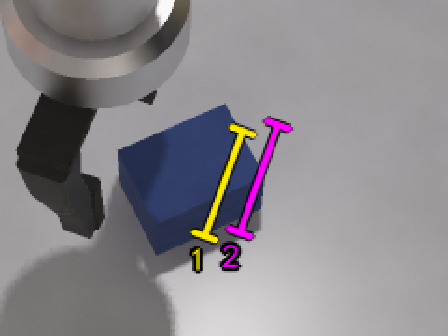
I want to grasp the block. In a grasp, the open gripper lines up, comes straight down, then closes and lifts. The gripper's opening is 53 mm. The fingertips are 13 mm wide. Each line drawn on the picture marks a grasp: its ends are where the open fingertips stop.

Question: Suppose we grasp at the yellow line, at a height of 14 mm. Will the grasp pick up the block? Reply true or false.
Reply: false
